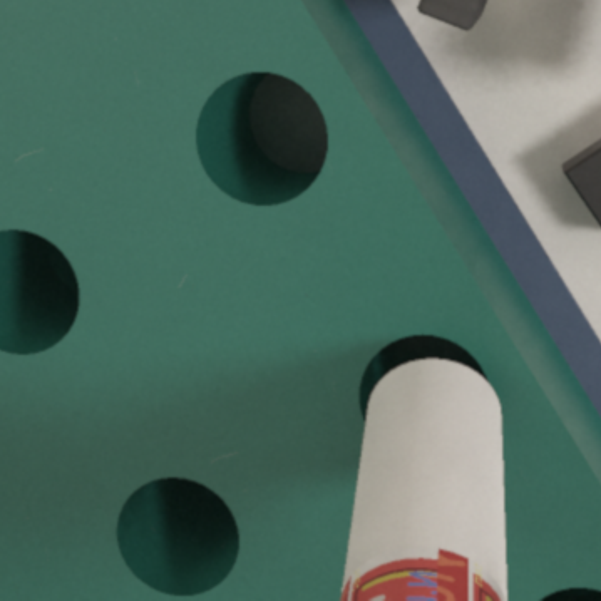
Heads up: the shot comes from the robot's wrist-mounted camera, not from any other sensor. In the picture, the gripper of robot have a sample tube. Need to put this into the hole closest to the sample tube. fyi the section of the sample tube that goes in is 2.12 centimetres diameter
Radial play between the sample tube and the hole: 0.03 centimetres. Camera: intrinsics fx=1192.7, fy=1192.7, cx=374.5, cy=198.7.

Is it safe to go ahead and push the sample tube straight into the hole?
Not yet. Swing the sample tube's tail end 6° left and 15° toward the camera, pivoting on its tip. Shift the sample tube 2.0 mm left. Then push it straight in.
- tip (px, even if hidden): (434, 412)
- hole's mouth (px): (424, 398)
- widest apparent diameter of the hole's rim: 133 px
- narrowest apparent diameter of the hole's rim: 125 px
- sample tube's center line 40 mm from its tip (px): (424, 592)
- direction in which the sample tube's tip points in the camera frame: [0.08, -0.42, 0.90]
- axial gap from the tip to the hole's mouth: 5.0 mm
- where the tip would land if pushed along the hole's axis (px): (436, 401)
